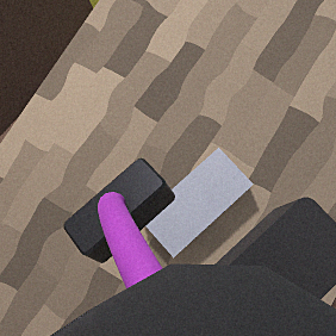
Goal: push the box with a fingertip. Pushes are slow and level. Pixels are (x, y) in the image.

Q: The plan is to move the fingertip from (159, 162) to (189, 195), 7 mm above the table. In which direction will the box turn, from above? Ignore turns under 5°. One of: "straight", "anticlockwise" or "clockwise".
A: straight
